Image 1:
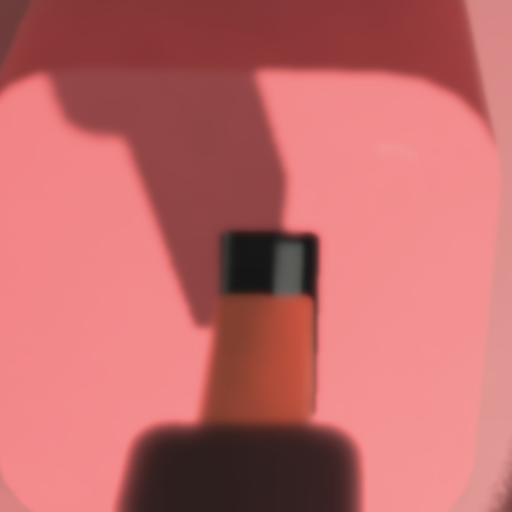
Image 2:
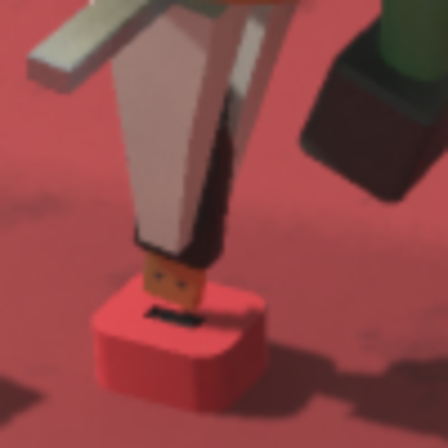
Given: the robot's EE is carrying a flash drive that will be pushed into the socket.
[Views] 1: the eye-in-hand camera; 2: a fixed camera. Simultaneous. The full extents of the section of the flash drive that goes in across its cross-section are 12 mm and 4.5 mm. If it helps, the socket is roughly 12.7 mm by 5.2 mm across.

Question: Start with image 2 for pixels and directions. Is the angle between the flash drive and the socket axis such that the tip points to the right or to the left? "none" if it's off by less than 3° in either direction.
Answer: left

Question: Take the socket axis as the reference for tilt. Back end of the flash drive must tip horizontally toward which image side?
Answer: Left

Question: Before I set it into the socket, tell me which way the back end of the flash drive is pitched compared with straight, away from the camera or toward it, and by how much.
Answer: Toward the camera by 5°

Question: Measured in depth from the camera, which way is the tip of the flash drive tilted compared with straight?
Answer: Away from the camera
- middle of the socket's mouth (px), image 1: [269, 327]
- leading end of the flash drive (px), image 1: [264, 403]
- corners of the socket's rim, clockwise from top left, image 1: [218, 228], [321, 230], [316, 419], [220, 417]
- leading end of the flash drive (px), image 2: [172, 297]
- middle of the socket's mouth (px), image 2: [174, 317]
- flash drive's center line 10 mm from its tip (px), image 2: [176, 257]
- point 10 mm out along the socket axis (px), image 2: [171, 276]
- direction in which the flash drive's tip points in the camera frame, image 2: [-0.22, 0.76, 0.61]
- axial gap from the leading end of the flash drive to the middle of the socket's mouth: 4.9 mm
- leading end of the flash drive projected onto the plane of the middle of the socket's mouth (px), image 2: [174, 317]
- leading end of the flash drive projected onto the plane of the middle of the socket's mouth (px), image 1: [269, 329]
